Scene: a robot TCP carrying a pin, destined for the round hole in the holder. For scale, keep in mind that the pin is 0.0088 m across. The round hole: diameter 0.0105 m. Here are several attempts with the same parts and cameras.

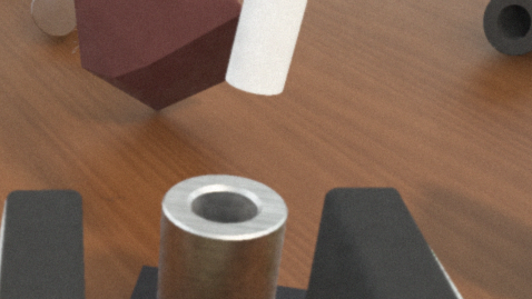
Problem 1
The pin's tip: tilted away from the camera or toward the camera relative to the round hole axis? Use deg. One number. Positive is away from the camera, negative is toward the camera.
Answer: -5

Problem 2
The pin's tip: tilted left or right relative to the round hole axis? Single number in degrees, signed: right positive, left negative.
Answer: -8

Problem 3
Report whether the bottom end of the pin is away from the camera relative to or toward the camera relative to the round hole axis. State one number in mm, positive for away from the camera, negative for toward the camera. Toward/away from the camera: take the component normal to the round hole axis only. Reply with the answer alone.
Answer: +7.2

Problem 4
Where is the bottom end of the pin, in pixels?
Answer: [254, 83]

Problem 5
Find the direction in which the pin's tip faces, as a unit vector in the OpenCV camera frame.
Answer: [-0.15, 0.84, 0.52]

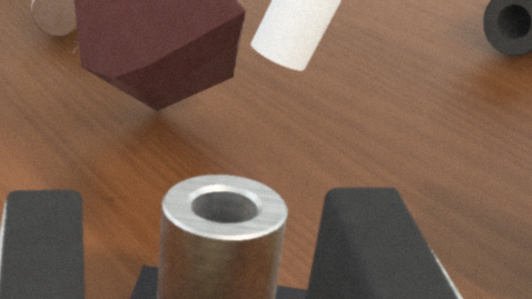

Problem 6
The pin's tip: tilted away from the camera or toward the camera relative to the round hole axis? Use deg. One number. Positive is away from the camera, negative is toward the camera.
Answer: -7

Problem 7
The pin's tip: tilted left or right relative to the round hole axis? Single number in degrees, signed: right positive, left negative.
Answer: -20

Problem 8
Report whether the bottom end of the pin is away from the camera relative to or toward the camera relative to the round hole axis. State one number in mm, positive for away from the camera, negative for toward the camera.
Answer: +7.1

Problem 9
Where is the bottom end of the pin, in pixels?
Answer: [277, 55]

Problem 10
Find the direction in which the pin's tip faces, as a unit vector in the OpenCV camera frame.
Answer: [-0.37, 0.79, 0.49]

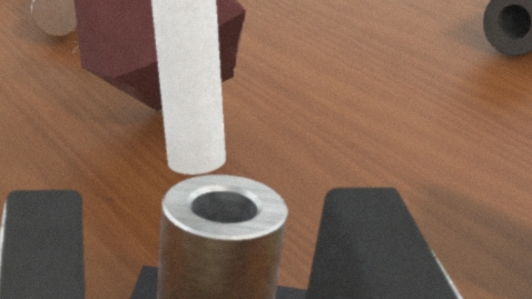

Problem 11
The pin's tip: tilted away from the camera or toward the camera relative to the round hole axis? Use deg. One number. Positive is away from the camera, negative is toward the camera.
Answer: 0

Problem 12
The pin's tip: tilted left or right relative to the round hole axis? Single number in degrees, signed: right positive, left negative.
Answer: +8

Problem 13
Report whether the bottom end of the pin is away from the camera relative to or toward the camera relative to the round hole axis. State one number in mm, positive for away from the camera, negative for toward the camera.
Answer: +0.7

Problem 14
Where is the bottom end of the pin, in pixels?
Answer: [196, 160]

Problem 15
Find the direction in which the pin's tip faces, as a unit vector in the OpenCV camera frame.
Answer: [0.13, 0.82, 0.55]

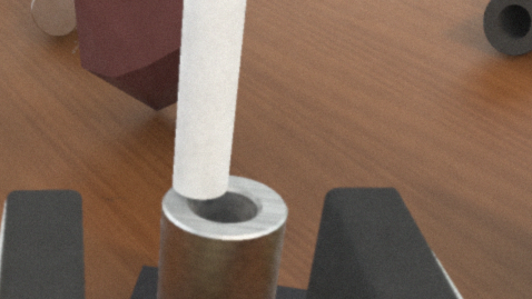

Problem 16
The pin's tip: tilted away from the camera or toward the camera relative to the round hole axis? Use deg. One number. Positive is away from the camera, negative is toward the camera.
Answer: 0

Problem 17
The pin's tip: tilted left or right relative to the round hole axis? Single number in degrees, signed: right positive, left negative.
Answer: 0

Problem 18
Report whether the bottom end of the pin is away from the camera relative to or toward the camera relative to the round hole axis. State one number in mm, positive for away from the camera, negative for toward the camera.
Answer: +4.9

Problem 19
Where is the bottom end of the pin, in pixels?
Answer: [200, 185]

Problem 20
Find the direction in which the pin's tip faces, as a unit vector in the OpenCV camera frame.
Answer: [-0.01, 0.82, 0.58]
